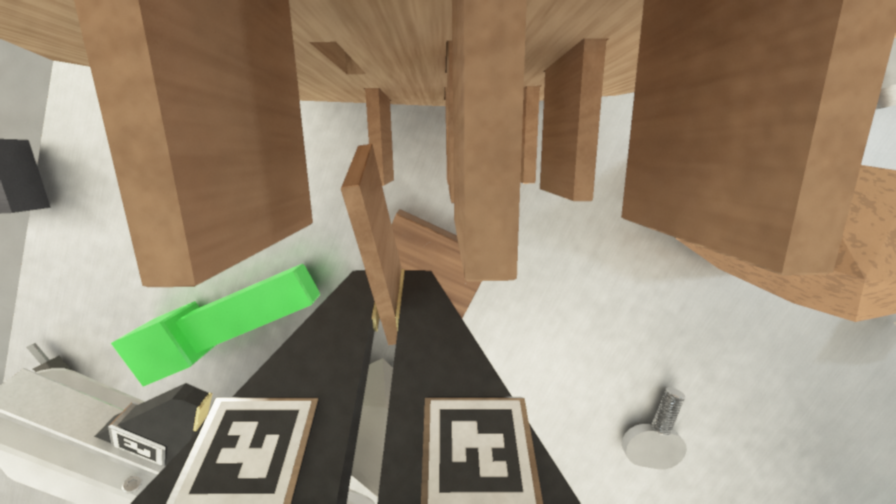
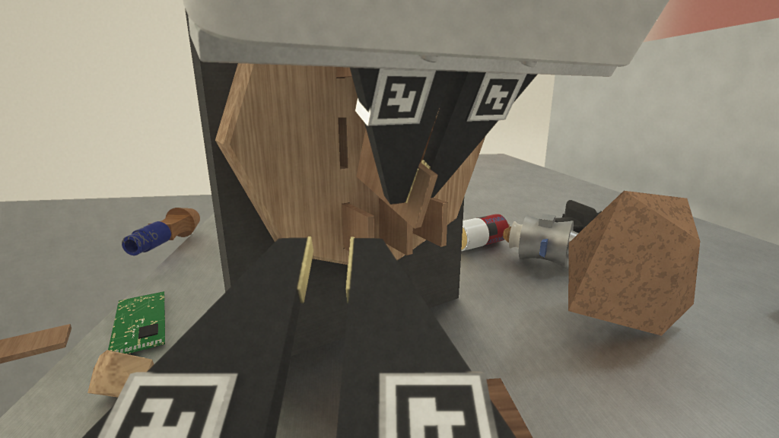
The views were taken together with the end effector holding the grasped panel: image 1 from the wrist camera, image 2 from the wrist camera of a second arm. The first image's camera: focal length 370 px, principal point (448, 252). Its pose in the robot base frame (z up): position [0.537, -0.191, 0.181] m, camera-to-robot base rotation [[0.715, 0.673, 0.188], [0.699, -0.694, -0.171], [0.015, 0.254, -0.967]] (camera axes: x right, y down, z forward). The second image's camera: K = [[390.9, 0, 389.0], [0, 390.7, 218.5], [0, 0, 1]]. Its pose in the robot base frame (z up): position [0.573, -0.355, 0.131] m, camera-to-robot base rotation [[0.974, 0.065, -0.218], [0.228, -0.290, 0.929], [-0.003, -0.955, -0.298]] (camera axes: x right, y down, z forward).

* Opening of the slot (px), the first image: (342, 60)
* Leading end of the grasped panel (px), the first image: (358, 162)
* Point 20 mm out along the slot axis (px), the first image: (351, 179)
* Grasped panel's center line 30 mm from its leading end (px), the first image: (390, 283)
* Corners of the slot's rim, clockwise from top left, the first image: (308, 42), (336, 41), (366, 74), (346, 74)
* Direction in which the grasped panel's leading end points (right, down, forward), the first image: [-0.11, -0.81, -0.57]
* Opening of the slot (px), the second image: (343, 143)
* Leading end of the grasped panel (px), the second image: (363, 152)
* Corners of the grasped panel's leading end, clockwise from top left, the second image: (365, 127), (372, 127), (362, 175), (356, 176)
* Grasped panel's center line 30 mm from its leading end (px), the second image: (409, 189)
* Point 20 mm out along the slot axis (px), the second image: (365, 148)
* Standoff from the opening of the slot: 17 mm
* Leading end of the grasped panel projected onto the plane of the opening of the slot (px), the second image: (345, 148)
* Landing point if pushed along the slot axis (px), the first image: (350, 63)
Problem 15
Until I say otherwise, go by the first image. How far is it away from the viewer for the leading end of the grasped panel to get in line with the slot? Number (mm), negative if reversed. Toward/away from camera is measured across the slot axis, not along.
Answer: -2
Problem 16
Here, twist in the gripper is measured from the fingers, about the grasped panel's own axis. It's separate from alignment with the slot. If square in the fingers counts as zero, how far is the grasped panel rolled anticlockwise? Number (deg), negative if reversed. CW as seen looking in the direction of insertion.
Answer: -3
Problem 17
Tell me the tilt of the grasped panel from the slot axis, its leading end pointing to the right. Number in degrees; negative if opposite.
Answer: -10
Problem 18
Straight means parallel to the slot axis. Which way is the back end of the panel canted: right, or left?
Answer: It's canted right.
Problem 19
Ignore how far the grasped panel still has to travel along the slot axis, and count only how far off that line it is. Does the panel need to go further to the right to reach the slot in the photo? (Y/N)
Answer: N
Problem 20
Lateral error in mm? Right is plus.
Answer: 1 mm
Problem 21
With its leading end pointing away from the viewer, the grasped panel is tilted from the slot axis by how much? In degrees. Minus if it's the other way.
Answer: -18
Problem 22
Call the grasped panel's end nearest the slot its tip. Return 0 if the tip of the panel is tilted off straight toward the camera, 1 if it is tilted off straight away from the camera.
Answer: 0
